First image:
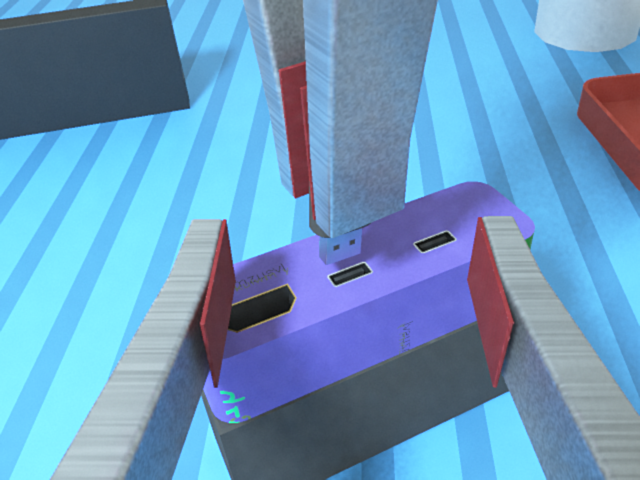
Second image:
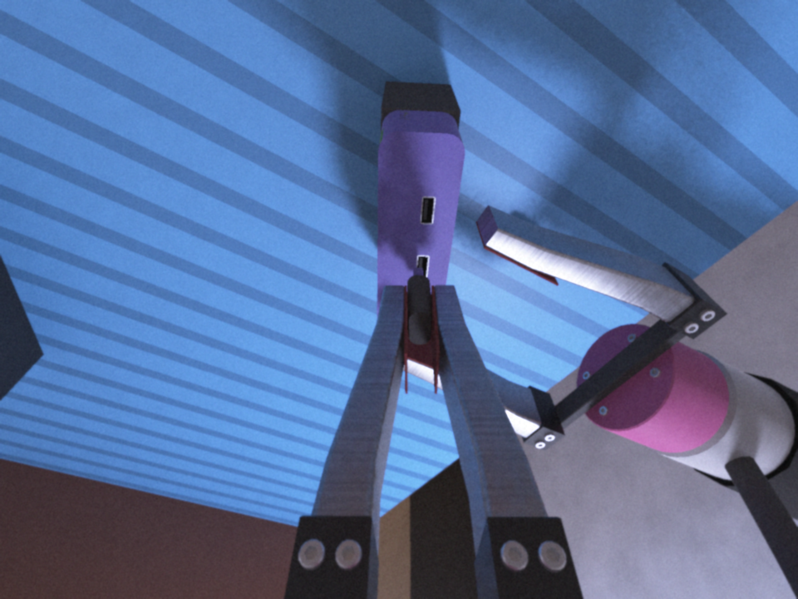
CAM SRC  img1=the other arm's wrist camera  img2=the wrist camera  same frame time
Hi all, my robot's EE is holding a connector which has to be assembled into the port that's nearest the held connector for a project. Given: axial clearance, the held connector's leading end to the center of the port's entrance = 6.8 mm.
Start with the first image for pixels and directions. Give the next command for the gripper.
Swing the connector's rear end 5° left and 2° to the near side, pivoting on its tip. Turn it 4° clockwise, as seen from its rear end. Move the connector 2.7 mm right and 1.2 mm to the near side. Then push it straight in.
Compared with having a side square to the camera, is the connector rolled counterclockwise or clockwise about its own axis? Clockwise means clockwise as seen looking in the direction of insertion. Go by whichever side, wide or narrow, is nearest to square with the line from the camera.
counterclockwise
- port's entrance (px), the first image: (350, 274)
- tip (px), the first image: (339, 255)
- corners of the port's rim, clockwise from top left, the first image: (328, 276), (364, 262), (372, 272), (335, 286)
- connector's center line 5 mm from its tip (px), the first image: (340, 242)
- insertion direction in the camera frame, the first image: [0.07, 0.75, 0.65]
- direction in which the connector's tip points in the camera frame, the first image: [-0.01, 0.78, 0.62]
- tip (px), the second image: (417, 278)
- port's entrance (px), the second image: (422, 266)
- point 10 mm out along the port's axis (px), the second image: (423, 279)
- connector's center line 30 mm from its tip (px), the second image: (419, 316)
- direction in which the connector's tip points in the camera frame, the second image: [0.02, -0.57, 0.82]
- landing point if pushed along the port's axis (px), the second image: (417, 270)
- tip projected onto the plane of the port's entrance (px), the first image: (340, 272)
